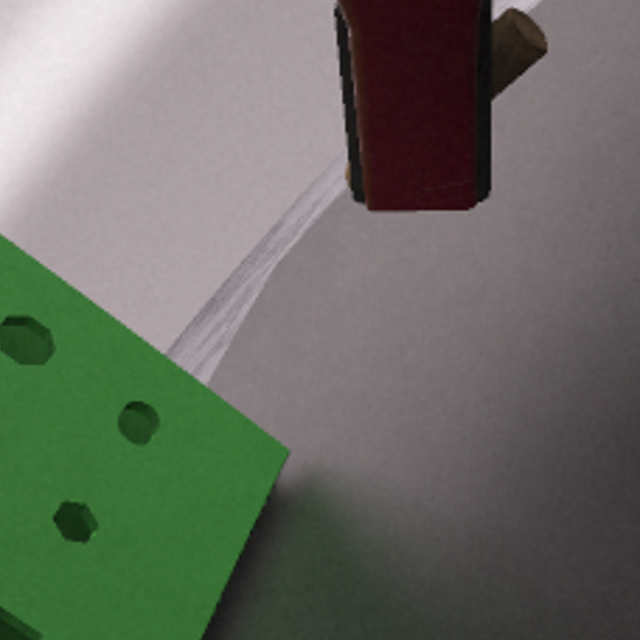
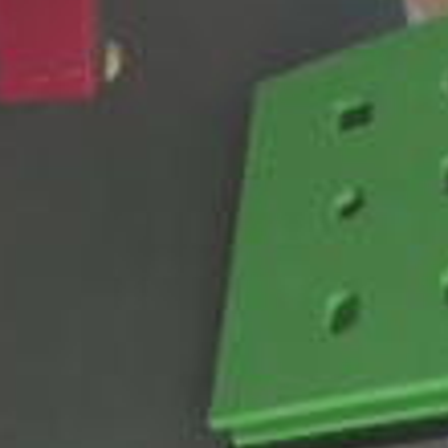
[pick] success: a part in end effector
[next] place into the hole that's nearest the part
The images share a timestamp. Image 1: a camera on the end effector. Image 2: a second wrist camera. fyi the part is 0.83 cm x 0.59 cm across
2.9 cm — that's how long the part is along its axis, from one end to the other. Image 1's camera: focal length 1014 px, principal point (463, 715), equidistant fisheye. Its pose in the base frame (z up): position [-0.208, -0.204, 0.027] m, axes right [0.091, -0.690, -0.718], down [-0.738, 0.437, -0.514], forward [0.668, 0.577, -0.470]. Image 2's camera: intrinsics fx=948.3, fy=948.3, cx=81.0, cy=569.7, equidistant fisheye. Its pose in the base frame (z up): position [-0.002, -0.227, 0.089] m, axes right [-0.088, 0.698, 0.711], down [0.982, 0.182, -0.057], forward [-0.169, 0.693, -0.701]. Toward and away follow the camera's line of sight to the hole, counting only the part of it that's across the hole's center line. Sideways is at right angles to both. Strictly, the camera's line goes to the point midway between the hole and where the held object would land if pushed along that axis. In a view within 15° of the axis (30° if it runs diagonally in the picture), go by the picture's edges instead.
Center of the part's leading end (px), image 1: (363, 182)
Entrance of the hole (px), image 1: (139, 422)
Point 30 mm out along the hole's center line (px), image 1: (234, 312)
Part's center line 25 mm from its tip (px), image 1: (504, 50)
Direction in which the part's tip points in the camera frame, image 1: [-0.67, 0.33, 0.66]
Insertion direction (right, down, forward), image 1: [-0.67, 0.33, 0.67]
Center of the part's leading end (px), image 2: (104, 68)
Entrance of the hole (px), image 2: (341, 311)
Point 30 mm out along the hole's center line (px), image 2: (240, 209)
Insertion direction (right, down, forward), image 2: [0.68, 0.32, 0.66]
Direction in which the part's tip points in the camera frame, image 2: [0.68, 0.31, 0.66]
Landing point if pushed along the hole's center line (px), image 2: (341, 298)
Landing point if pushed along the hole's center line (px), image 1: (133, 432)
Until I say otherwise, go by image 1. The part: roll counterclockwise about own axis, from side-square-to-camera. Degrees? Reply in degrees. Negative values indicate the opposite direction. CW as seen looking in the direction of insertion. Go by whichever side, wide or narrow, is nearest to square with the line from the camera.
20
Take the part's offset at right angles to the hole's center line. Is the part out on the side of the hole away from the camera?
No
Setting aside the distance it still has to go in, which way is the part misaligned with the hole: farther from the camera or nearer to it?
Nearer
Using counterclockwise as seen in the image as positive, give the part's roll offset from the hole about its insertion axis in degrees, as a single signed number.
15
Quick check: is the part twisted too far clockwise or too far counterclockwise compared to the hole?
counterclockwise
